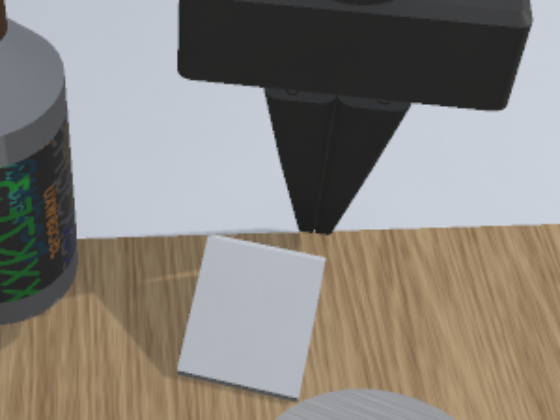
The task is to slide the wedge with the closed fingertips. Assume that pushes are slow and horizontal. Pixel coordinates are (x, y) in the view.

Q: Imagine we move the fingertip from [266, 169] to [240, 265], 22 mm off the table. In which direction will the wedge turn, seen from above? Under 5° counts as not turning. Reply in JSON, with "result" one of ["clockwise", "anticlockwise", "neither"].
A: {"result": "anticlockwise"}
